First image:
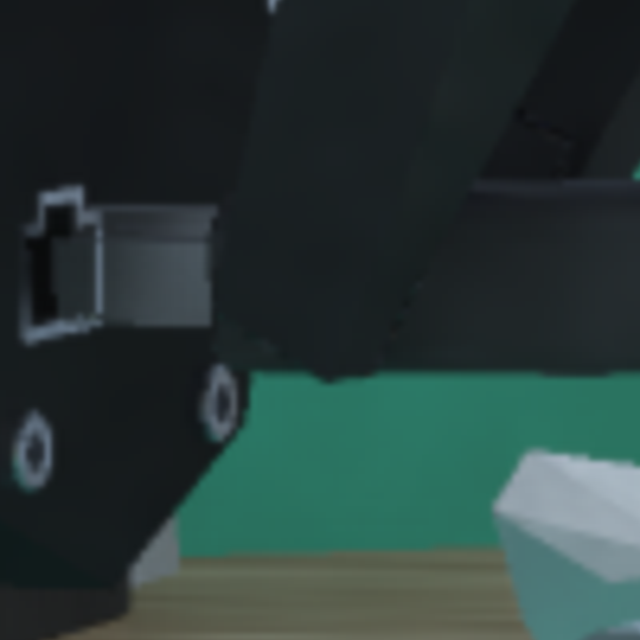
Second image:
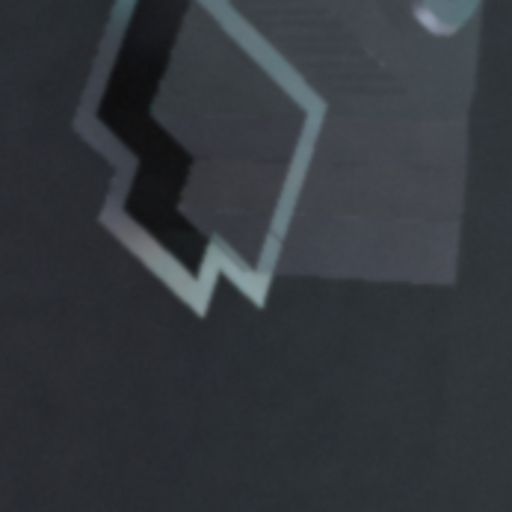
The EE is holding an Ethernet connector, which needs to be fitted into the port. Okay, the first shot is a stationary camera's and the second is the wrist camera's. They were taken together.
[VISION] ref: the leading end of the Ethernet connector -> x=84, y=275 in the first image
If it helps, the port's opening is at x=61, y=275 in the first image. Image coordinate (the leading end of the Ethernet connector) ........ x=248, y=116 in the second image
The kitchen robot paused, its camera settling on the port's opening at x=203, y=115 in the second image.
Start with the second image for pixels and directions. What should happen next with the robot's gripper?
It's lined up and straight, so guide it straight in.
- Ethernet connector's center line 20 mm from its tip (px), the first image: x=312, y=276
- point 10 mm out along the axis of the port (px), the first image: x=174, y=276
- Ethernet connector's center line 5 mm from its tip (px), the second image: x=361, y=119
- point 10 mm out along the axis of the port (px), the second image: x=432, y=121
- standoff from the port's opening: 2 mm
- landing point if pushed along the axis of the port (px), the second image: x=203, y=115
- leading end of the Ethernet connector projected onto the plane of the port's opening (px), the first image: x=61, y=275
